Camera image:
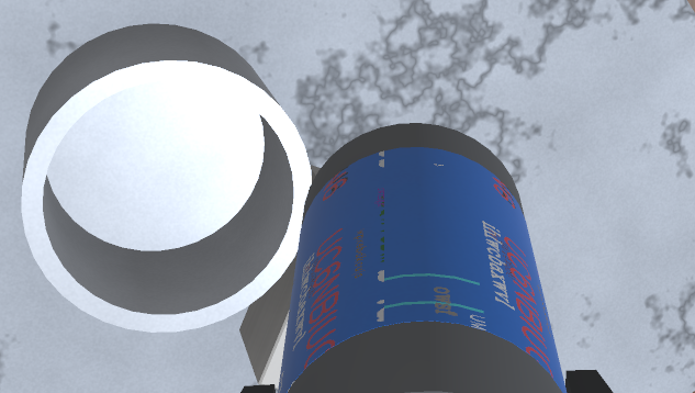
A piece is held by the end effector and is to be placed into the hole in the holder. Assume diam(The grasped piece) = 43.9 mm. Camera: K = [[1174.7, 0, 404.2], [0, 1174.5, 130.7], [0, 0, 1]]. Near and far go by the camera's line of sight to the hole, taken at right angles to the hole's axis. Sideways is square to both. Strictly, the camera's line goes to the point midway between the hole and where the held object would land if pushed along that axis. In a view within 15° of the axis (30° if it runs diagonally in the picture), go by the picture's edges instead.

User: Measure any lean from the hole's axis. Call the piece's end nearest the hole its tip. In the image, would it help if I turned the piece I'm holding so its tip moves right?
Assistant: No
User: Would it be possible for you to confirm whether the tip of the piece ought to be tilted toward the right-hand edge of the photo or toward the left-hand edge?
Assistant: It ought to be tilted toward the left-hand edge.
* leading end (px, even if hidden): [412, 219]
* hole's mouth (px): [171, 200]
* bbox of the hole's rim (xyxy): [43, 80, 292, 314]
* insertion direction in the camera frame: [-0.28, -0.27, 0.92]
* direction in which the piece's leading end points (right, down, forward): [-0.02, -0.39, 0.92]
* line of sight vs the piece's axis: 27.4°
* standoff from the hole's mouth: 31 mm
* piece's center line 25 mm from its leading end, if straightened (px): [451, 266]
